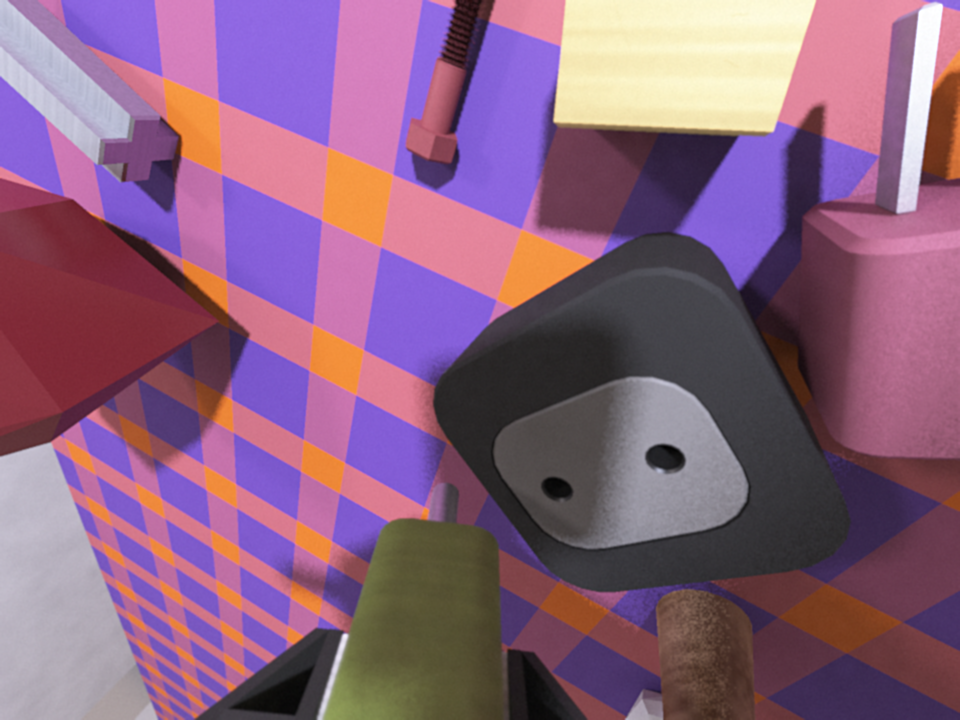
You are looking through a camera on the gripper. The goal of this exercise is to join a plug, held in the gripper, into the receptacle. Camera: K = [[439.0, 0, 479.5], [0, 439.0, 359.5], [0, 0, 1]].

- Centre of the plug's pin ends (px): (440,536)
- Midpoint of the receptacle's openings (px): (606,475)
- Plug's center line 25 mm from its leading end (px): (418,695)
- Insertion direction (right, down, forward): [0.36, -0.45, 0.82]
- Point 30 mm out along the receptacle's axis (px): (569,668)
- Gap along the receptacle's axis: 10.7 mm
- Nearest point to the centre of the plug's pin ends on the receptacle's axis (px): (597,526)
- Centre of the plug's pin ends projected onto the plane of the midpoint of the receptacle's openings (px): (464,492)

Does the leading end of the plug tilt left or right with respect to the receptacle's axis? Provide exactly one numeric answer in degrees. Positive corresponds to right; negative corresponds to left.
-18

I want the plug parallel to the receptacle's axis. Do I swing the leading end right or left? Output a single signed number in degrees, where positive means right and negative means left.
18

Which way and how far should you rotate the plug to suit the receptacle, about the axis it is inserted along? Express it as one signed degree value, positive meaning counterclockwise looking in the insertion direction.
-46°

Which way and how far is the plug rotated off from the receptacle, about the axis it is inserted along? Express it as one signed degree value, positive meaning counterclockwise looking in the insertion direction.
+46°

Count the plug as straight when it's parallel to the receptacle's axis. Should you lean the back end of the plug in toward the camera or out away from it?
away

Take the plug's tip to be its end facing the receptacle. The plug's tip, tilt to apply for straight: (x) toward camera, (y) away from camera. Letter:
x

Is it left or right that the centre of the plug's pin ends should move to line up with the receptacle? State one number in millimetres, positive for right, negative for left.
21.3

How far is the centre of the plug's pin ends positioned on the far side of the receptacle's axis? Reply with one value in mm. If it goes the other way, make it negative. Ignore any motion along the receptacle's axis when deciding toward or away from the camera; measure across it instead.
18.1

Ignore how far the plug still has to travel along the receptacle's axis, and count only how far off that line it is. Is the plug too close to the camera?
No.

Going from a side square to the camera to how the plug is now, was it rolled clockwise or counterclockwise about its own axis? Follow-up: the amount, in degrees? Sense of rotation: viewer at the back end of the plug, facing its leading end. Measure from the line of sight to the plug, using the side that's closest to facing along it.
0°
